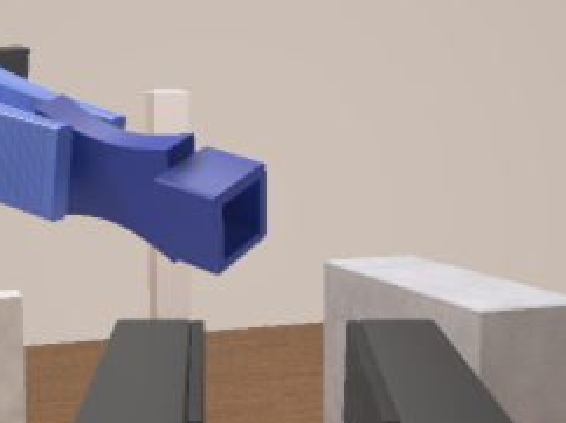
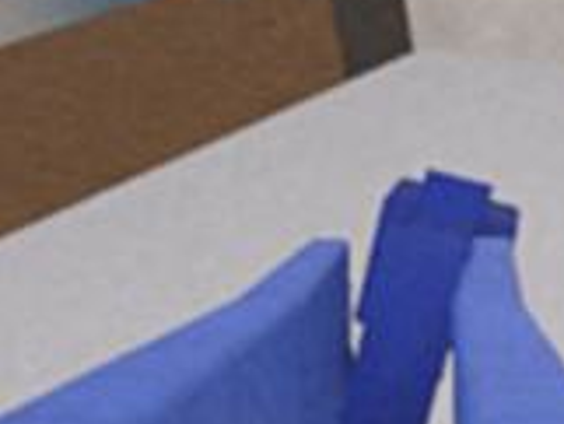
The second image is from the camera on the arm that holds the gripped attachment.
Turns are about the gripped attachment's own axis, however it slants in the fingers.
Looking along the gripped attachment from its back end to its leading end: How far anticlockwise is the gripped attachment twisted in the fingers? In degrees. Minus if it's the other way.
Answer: -15

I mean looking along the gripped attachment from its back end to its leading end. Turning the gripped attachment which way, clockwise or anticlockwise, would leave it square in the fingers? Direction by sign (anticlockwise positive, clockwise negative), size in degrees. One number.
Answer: +15

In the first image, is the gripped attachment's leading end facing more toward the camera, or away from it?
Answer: Toward

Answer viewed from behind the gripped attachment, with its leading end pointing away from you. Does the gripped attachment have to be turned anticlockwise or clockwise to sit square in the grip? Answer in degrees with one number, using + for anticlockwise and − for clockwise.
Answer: +15
